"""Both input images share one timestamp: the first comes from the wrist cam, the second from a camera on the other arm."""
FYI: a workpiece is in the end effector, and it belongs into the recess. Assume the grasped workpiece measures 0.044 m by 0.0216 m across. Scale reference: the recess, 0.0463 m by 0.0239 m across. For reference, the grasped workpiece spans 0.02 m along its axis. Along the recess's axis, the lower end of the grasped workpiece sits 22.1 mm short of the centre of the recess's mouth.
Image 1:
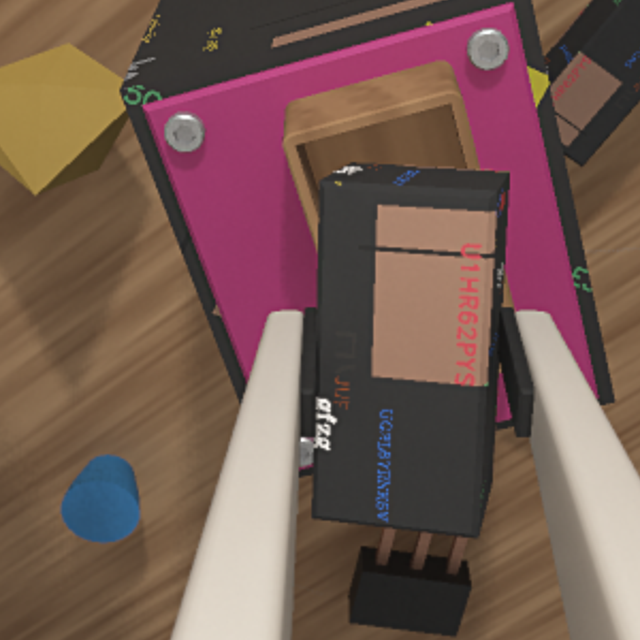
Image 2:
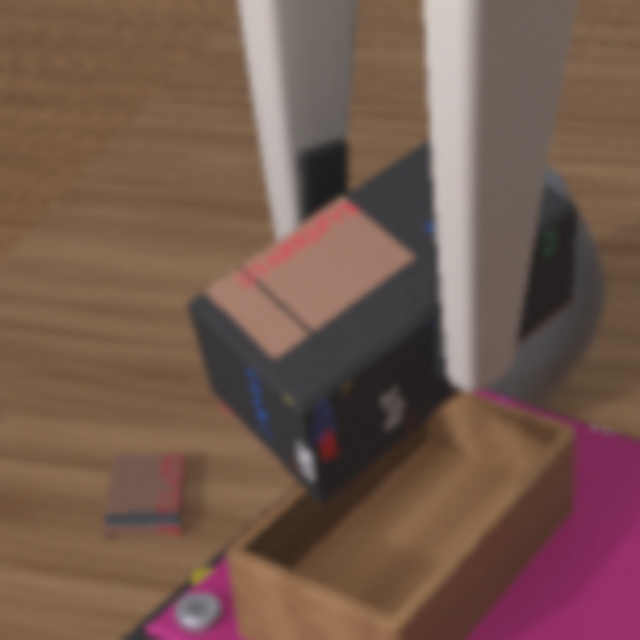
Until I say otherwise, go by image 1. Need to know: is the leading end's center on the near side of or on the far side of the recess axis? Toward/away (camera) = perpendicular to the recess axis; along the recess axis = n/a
near side
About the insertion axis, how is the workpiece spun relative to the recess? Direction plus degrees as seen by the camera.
CW 16°
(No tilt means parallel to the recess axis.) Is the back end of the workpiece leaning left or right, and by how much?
Left, 11°
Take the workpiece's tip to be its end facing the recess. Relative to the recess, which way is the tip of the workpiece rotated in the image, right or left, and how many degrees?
Right, 11 degrees
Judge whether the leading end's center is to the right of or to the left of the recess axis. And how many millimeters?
right, 0.4 mm
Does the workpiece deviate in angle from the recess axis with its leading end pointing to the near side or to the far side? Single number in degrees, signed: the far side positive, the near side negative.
18
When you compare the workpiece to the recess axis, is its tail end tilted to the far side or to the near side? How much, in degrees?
near side, 18°
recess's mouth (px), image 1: (410, 258)
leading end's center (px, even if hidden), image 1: (424, 323)
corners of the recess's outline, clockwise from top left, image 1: (295, 145), (450, 103), (515, 360), (375, 395)
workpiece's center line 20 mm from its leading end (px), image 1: (399, 363)
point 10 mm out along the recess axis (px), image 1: (415, 288)
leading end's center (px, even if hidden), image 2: (396, 354)
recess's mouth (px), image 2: (410, 487)
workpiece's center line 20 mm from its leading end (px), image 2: (385, 252)
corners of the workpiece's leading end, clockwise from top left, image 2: (223, 401), (461, 227), (564, 307), (323, 500)
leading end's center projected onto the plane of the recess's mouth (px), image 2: (402, 490)
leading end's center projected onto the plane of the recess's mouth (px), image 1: (412, 251)
